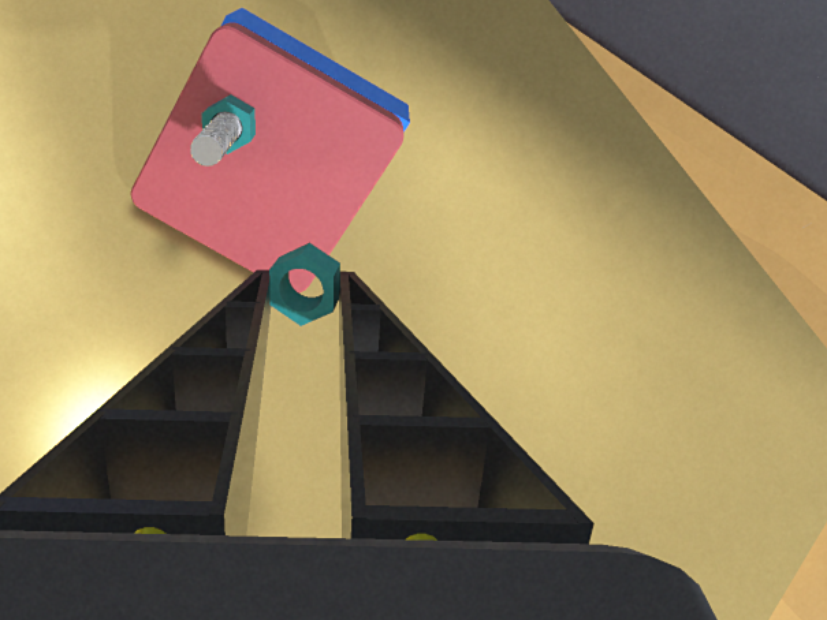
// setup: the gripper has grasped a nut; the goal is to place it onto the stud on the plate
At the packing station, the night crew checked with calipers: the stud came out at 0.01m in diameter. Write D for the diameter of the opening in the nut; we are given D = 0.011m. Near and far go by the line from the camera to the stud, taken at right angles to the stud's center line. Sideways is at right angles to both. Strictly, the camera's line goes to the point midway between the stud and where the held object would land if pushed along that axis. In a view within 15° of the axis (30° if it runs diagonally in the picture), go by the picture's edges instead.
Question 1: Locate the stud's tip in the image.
[206, 151]
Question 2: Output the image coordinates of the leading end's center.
[309, 276]
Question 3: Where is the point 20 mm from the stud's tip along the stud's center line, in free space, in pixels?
[184, 176]
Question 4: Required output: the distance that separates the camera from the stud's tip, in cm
18.9 cm
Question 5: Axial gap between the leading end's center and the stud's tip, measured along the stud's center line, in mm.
28 mm
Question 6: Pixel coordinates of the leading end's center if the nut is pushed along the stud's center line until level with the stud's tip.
[321, 228]
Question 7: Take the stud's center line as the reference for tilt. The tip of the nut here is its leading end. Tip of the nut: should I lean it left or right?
Left.
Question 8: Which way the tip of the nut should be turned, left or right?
It should be turned to the left.
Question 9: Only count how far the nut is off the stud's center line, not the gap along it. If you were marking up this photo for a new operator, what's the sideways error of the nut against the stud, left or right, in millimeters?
Right, 40 mm
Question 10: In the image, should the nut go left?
Yes
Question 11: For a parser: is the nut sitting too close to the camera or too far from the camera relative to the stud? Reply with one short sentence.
It is too far from the camera.
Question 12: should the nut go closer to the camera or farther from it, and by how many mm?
closer to the camera, 6 mm
